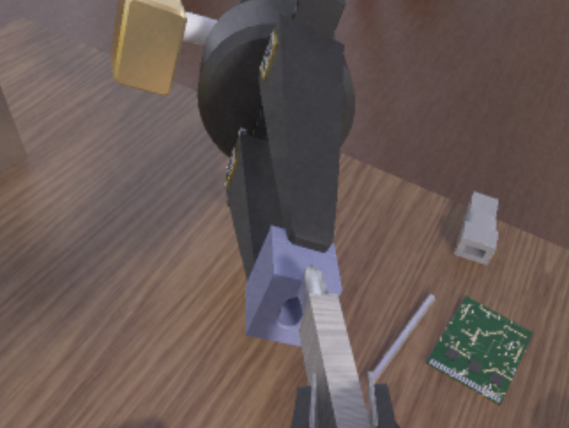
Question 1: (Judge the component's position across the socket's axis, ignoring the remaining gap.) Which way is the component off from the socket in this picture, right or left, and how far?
Right, 6 mm

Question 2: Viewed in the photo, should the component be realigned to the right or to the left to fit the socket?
Left

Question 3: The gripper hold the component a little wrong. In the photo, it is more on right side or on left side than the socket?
Right side

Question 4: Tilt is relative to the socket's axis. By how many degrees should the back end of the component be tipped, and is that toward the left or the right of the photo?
4°, toward the left.

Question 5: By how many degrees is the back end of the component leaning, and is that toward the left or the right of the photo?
4°, toward the right.

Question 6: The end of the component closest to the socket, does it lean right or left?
It leans left.

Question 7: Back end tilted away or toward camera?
away

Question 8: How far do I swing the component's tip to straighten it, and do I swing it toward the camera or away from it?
4°, away from the camera

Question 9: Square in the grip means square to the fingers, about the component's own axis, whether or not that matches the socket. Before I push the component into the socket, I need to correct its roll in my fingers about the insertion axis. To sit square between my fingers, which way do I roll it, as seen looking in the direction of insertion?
Counterclockwise

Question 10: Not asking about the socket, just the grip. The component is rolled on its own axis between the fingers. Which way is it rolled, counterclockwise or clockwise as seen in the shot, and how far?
Clockwise, 15°

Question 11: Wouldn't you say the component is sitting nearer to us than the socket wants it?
Yes

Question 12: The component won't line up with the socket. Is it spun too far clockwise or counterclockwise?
It's spun 11° too far counterclockwise.

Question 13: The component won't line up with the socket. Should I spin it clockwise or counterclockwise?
Spin it 11° clockwise.

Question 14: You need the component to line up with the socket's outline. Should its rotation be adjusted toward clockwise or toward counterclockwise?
It should be adjusted toward clockwise.
